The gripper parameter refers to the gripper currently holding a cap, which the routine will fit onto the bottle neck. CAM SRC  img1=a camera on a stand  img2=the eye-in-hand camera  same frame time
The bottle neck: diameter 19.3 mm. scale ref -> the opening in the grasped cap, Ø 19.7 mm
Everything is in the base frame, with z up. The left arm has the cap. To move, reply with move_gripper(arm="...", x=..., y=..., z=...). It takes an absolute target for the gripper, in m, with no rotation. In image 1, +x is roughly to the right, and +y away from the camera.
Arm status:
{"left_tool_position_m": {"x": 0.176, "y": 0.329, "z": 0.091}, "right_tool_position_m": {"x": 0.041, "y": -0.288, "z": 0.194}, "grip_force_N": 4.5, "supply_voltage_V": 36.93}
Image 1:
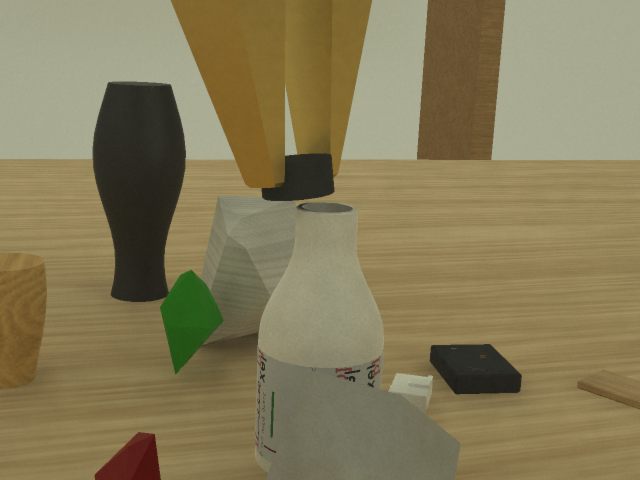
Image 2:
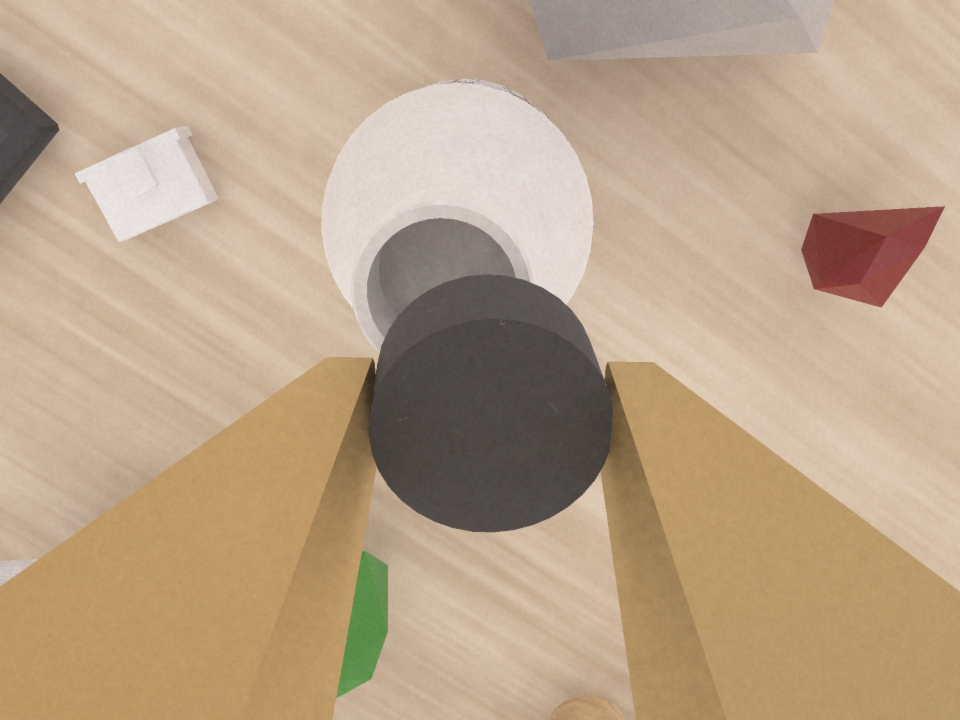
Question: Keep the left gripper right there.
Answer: move_gripper(arm="left", x=0.176, y=0.329, z=0.091)
